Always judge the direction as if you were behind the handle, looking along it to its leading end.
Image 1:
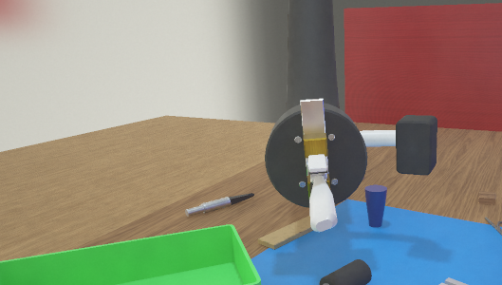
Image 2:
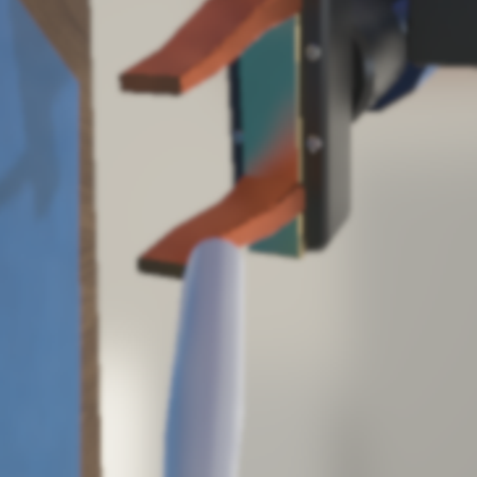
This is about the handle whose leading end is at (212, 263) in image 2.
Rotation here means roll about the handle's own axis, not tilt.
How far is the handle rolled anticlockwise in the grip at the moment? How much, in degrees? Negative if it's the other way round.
-16

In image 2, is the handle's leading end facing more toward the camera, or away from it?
Away
